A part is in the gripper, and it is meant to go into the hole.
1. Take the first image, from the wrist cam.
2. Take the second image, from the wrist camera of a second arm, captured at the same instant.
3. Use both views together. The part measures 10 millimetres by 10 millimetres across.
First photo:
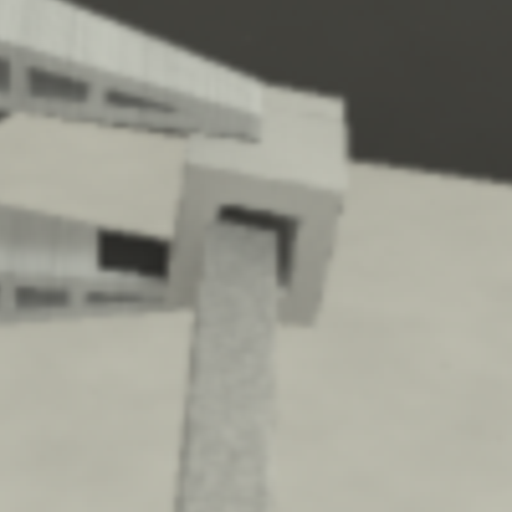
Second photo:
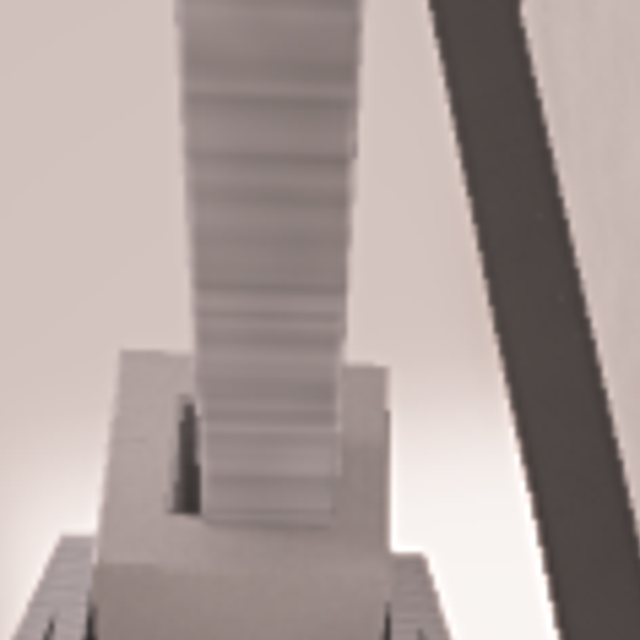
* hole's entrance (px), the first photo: (253, 249)
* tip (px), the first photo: (236, 259)
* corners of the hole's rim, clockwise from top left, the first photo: (220, 205), (300, 220), (285, 291), (207, 277)
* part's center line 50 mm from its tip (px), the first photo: (224, 458)
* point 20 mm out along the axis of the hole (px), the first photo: (250, 325)
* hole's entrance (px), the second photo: (249, 457)
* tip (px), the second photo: (270, 476)
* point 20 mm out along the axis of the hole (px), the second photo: (259, 265)
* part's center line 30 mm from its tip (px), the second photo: (271, 163)
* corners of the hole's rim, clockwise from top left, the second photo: (181, 399), (322, 408), (320, 518), (171, 510)
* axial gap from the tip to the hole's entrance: 0.4 mm
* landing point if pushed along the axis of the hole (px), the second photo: (270, 479)
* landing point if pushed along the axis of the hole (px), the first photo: (237, 257)

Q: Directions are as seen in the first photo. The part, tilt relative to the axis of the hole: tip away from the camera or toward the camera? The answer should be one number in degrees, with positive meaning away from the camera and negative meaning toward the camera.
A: +3

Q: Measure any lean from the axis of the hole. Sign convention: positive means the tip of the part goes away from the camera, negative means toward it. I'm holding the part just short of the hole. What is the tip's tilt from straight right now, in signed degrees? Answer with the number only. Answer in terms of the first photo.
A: 3

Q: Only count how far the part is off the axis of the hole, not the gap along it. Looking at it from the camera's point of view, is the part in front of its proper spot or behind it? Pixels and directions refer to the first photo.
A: behind

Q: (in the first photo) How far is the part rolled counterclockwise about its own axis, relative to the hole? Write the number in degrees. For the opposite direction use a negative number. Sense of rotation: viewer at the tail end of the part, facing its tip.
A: 0
